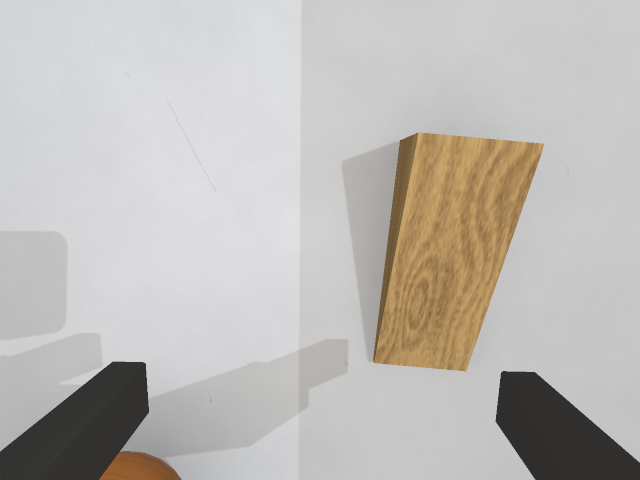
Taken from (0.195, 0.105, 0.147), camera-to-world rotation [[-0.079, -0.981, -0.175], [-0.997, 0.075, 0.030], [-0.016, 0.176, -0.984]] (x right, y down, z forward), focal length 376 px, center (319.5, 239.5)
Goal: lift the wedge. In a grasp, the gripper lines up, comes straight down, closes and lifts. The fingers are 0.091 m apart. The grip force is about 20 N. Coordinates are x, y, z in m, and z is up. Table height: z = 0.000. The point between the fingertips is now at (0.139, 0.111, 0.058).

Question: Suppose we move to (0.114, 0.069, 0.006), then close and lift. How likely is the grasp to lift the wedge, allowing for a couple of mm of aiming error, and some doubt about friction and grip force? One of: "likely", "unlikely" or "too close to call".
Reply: unlikely

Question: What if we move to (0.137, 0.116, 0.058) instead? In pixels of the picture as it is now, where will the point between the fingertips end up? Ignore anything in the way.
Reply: (304, 401)

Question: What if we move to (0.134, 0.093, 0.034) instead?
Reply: (377, 360)

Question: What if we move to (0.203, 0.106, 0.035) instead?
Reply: (320, 146)
